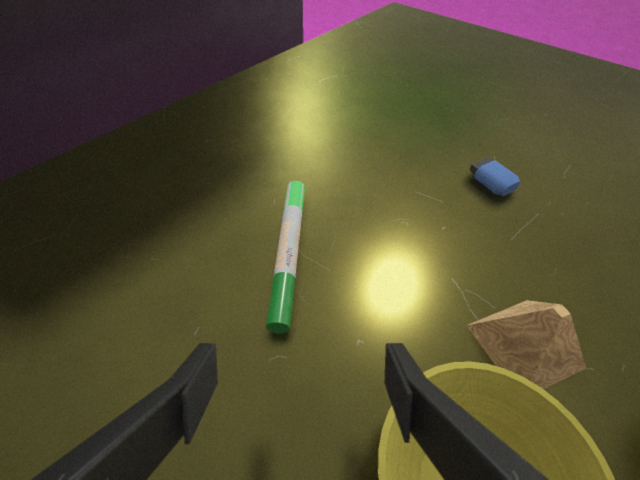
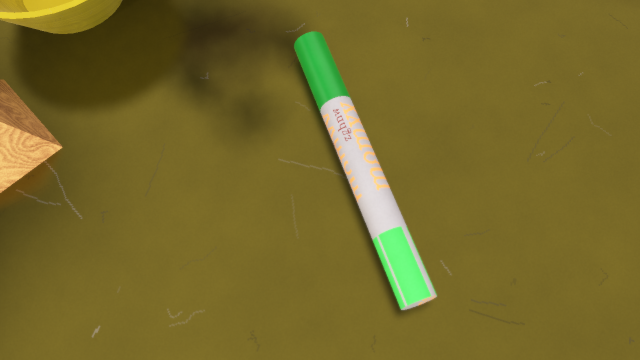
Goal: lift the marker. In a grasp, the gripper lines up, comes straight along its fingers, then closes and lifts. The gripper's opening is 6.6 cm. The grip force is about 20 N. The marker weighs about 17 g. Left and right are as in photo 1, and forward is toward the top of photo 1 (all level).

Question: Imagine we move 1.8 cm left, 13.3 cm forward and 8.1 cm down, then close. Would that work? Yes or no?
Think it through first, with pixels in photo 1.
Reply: Open fingertips: (245, 237) and (328, 238)
Their height above the table: 1.0 cm
Way in: clear.
The fingers overlap it by 2.0 cm from their tips.
Width at the pads: 1.5 cm
Once gripped, the pads press on it head-on.
Weight: about 17 g
Center of mass: (288, 247)
The pads can hold that.
Answer: Yes
